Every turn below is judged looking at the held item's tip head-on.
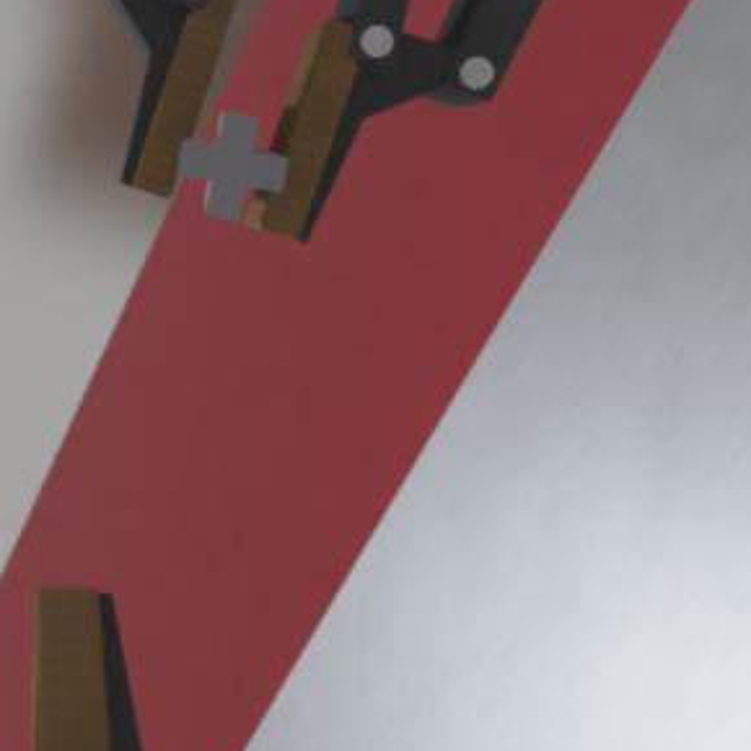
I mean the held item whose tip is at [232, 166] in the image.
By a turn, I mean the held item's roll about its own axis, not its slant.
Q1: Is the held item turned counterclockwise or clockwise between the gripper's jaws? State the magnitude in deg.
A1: 8° counterclockwise
